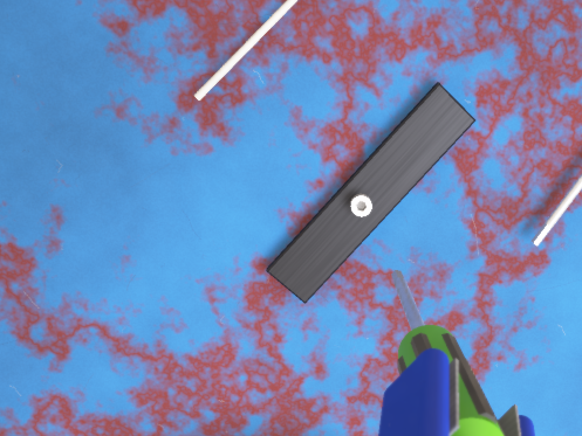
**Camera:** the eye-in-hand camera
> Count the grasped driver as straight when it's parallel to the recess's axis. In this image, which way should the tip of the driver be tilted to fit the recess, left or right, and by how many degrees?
Right, 2 degrees

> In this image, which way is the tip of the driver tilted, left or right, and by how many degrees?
Left, 2 degrees

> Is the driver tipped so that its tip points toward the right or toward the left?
Its tip points toward the left.

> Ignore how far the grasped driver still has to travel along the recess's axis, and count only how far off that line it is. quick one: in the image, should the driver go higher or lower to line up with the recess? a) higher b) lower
a

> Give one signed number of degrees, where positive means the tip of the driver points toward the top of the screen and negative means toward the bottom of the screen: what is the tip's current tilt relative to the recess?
2

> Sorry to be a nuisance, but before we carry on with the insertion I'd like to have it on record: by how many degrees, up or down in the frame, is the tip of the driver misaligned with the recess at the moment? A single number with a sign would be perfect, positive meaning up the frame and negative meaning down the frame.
+2°

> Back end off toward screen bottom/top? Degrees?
Toward screen bottom, 2°

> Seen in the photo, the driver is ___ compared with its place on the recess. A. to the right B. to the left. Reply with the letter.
A

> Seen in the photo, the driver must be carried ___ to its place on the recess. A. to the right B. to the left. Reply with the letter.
B
